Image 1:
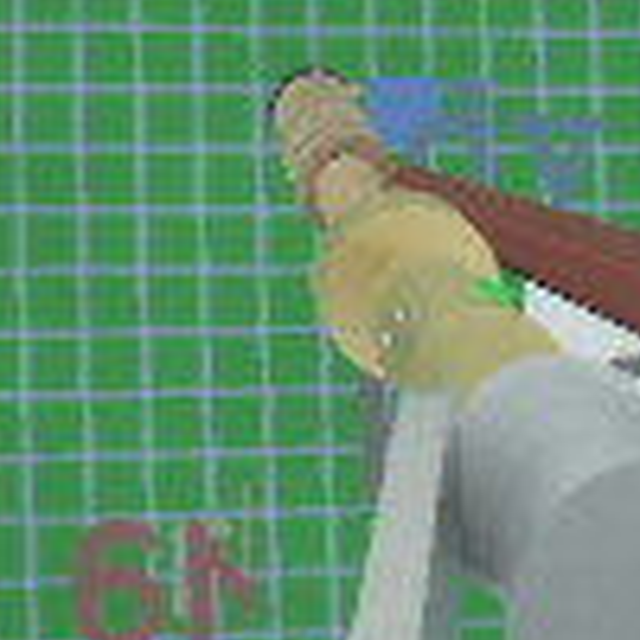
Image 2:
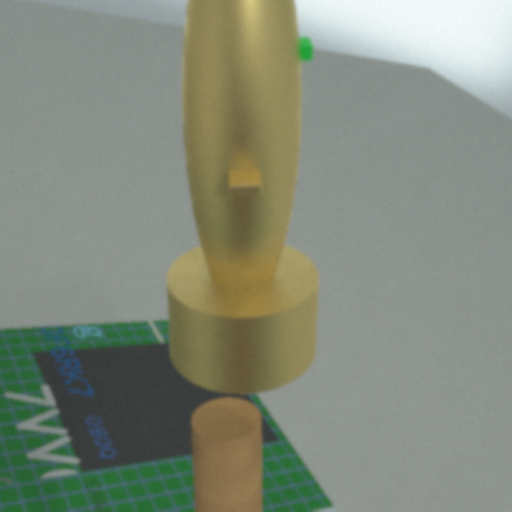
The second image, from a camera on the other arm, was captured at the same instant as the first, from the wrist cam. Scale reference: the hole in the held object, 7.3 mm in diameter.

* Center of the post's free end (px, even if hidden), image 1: (391, 284)
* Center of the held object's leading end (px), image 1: (396, 274)
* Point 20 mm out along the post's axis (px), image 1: (412, 330)
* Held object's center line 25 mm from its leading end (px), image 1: (447, 341)
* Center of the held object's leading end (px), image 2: (243, 349)
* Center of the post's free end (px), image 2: (226, 418)
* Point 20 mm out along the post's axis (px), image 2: (222, 227)
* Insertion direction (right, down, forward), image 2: [0.00, 0.95, 0.30]
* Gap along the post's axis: 7 mm
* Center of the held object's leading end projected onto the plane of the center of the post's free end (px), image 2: (244, 411)
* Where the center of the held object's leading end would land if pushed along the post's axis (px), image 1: (389, 260)
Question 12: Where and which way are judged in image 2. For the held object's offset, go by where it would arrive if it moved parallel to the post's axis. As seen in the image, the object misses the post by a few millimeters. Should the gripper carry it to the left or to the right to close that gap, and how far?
To the left, 2 mm
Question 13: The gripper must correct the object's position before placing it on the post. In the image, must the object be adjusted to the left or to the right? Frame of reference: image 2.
To the left
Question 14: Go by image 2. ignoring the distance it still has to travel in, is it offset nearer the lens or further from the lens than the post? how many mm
further from the lens, 1 mm
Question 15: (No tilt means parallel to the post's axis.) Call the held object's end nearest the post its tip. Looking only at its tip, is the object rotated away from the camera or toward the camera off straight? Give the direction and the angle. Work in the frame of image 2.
Away from the camera, 4°
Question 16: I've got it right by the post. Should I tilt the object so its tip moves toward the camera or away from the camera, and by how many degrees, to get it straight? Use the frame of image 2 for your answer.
Tip toward the camera, 4°
